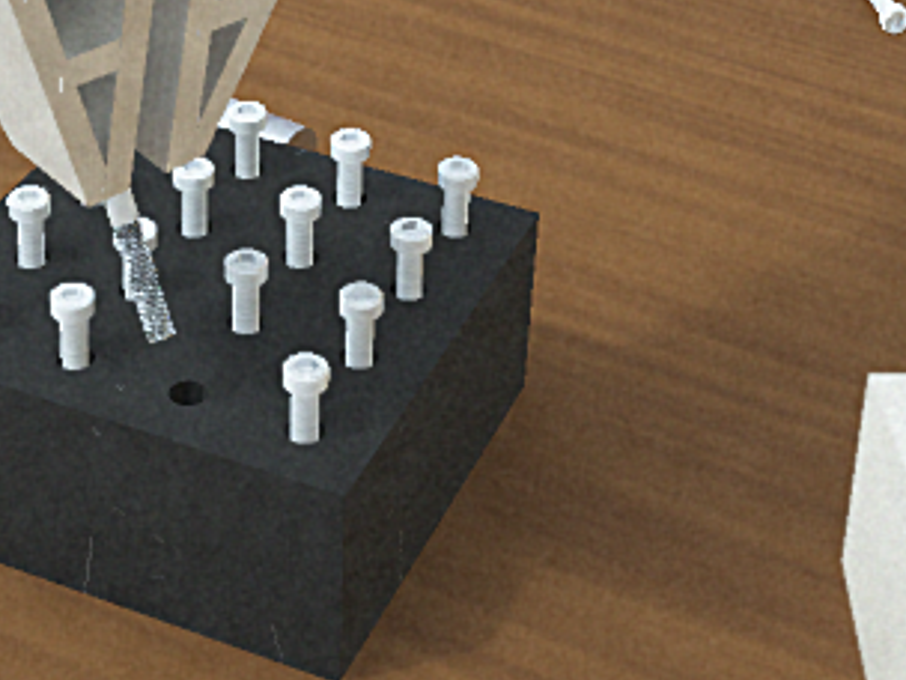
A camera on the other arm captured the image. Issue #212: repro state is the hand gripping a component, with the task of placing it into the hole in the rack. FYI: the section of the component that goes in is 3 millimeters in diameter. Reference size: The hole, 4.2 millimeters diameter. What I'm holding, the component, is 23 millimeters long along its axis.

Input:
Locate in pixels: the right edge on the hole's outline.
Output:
(207, 392)
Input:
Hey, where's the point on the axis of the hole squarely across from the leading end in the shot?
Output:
(186, 324)
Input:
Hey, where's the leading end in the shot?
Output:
(161, 336)
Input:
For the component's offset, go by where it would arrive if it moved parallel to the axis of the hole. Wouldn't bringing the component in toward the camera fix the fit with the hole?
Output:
No
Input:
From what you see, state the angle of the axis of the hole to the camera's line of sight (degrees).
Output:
51°
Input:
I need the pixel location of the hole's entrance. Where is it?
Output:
(188, 393)
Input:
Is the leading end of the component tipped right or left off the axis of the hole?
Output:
Right
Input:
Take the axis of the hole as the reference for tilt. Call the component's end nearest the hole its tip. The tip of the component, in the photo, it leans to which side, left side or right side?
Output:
right
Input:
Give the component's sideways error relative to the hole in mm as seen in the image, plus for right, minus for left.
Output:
-2.6 mm
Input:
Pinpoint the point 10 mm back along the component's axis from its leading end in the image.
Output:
(132, 244)
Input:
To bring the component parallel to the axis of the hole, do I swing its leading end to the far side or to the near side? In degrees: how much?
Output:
Far side, 24°
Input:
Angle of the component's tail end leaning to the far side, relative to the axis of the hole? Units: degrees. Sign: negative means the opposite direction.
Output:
24
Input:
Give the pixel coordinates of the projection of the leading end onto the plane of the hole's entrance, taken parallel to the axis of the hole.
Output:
(163, 406)
